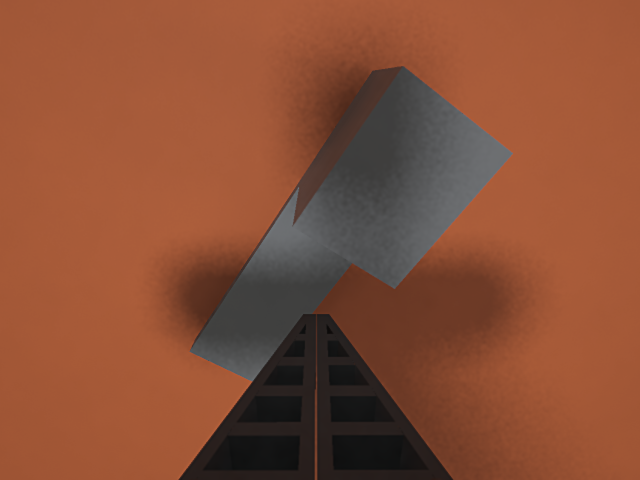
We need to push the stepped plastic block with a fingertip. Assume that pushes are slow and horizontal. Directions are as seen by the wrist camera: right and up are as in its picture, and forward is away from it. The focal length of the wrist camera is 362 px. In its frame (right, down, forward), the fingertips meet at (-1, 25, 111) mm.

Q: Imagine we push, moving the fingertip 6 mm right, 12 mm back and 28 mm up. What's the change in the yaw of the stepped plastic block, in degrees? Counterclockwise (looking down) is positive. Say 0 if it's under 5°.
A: 0
